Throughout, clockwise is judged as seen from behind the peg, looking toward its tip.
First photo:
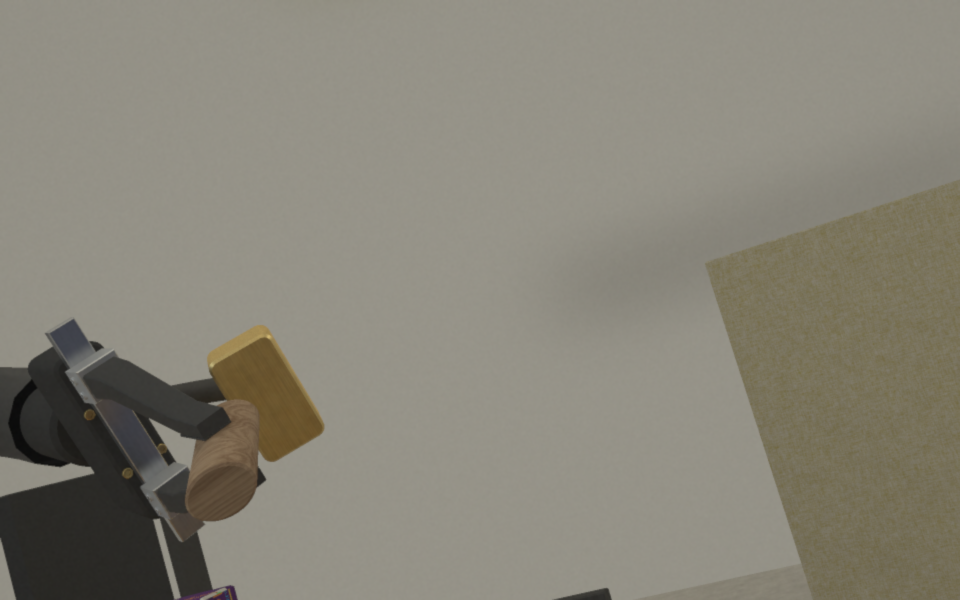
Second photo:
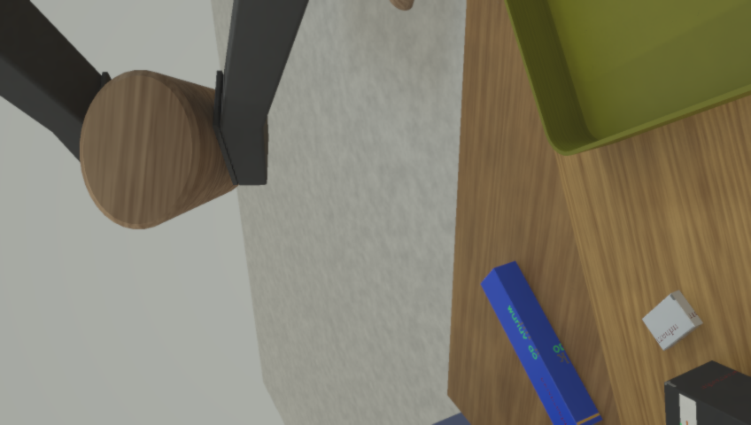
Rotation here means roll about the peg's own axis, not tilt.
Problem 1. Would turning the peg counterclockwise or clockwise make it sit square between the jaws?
counterclockwise
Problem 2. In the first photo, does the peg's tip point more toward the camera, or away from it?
toward
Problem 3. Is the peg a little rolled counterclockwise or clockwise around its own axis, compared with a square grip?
clockwise
